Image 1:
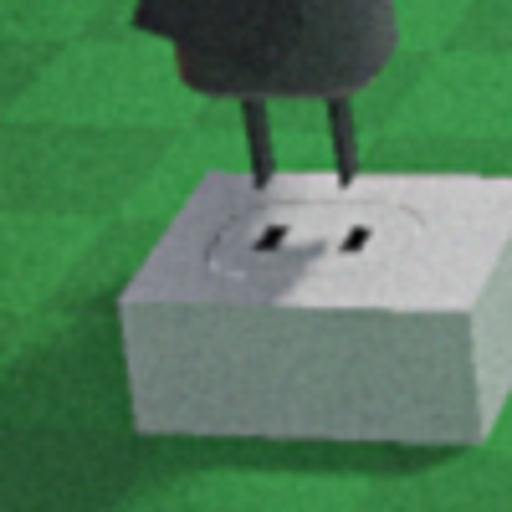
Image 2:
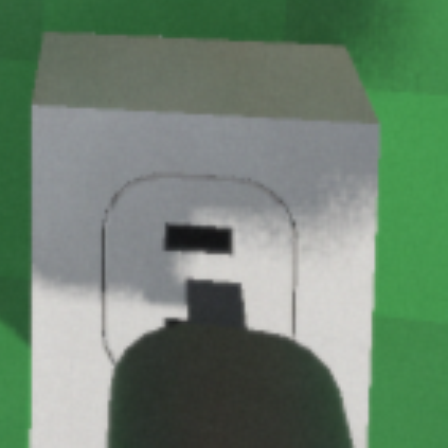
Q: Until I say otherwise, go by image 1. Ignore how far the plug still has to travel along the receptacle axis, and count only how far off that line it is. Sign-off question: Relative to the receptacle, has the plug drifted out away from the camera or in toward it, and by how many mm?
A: Out away from the camera, 1 mm
